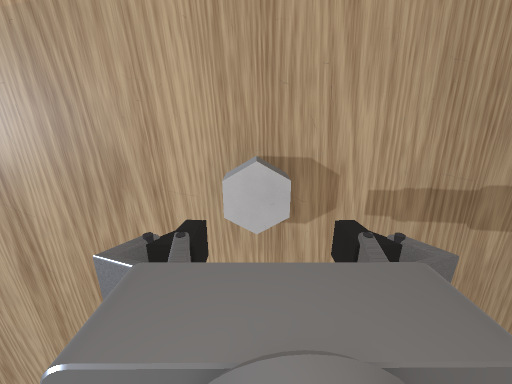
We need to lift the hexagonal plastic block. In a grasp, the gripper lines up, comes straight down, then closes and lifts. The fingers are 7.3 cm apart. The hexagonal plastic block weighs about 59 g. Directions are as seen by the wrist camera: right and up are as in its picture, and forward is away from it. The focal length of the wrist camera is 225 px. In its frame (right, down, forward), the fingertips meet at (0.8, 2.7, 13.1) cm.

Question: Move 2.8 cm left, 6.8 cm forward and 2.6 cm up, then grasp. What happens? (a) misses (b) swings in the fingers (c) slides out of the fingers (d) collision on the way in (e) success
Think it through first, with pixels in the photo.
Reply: Open fingertips: (192, 192) and (274, 192)
Their height above the table: 0.5 cm
Way in: a finger hits the hexagonal plastic block at (278, 187).
Answer: d

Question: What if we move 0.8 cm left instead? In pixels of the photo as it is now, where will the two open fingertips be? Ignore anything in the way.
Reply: (194, 237) and (319, 237)

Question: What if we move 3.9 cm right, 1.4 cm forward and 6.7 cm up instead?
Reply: (272, 128) and (385, 129)
